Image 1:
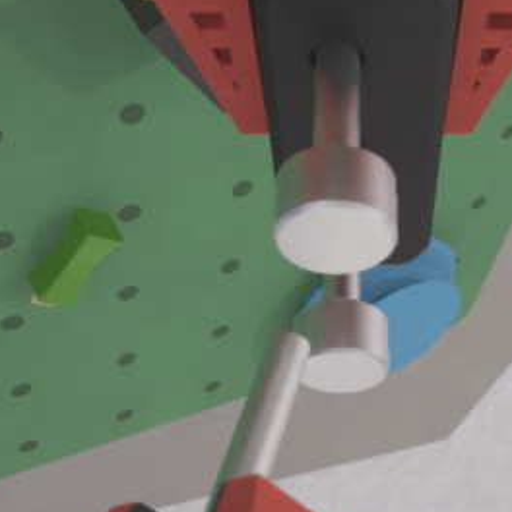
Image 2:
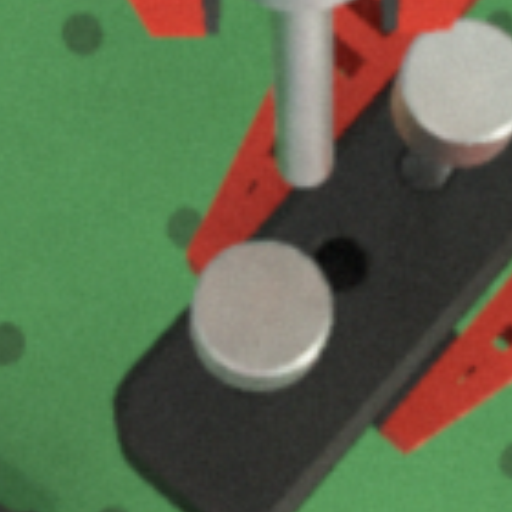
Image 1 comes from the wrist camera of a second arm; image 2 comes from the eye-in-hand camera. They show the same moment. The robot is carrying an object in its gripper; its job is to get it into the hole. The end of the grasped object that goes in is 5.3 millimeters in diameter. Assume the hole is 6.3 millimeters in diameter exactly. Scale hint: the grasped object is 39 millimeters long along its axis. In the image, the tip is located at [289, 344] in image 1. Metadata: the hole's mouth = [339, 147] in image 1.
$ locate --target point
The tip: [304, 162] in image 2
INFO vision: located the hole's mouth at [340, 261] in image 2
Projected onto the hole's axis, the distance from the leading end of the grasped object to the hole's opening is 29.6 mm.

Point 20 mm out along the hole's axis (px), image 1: [338, 267]
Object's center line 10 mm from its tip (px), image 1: [266, 410]
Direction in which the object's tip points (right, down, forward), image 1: [0.22, -0.76, 0.61]
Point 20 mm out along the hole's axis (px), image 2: [359, 211]
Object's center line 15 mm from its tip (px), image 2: [302, 69]
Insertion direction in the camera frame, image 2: [-0.10, 0.24, 0.97]
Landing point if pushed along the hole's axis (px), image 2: [284, 245]
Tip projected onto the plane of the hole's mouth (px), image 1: [297, 160]
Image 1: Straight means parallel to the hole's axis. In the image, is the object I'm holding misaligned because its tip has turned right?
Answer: Yes
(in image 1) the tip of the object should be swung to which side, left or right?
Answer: left
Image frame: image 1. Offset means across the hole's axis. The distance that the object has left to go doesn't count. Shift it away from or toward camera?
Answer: Toward
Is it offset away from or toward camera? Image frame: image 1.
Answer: Away
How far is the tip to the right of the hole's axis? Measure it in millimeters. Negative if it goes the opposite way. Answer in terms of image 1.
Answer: -6
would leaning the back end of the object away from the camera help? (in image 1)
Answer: yes
